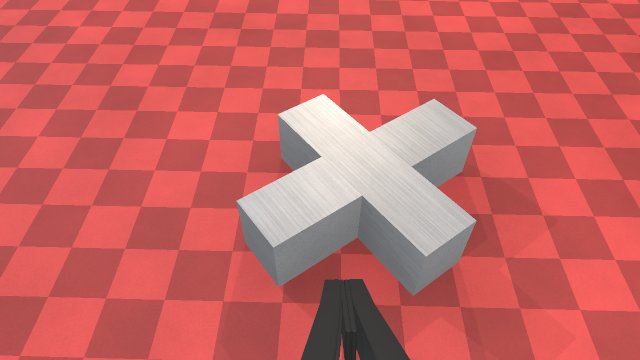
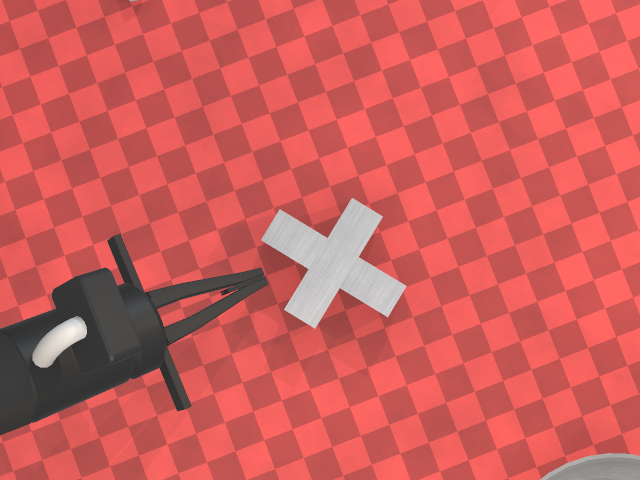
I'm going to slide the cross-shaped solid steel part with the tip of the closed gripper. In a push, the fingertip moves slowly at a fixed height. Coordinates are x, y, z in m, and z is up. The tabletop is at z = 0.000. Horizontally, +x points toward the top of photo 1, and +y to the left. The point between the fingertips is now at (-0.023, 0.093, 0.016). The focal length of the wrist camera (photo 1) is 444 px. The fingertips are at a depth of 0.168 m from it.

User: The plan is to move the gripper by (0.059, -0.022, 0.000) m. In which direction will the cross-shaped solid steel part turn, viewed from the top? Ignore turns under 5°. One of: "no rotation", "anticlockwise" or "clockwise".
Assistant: anticlockwise

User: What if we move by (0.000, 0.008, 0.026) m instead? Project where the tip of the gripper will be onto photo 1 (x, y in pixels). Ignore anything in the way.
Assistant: (323, 256)

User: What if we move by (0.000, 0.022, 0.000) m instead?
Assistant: (285, 294)
